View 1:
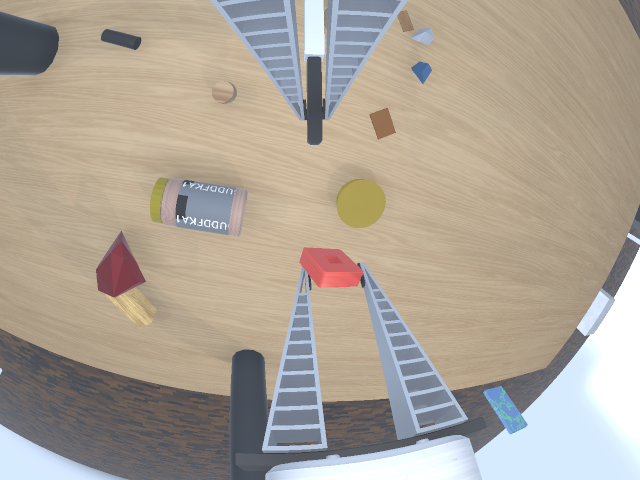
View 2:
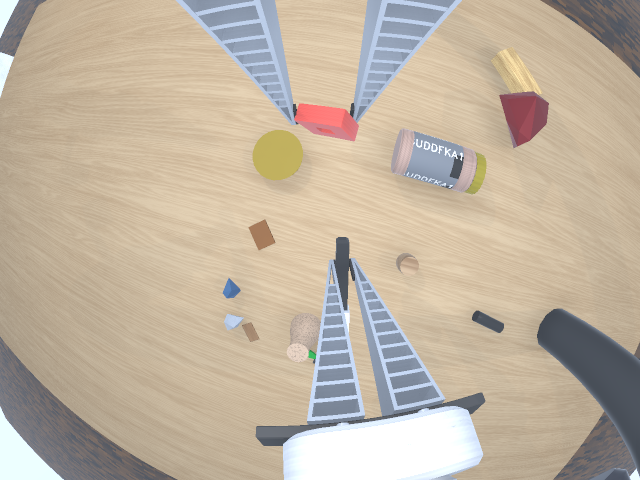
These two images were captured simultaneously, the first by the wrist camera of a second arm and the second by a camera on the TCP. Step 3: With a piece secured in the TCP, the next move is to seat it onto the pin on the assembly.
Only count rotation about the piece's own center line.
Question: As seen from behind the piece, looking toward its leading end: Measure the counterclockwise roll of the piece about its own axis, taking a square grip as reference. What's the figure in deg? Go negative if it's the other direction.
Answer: -22.1
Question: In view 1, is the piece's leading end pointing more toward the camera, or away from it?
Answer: Toward
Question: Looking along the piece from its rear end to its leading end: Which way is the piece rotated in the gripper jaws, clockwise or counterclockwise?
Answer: Clockwise
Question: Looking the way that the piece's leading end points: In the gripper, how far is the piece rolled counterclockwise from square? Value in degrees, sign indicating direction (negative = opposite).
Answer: -22.1
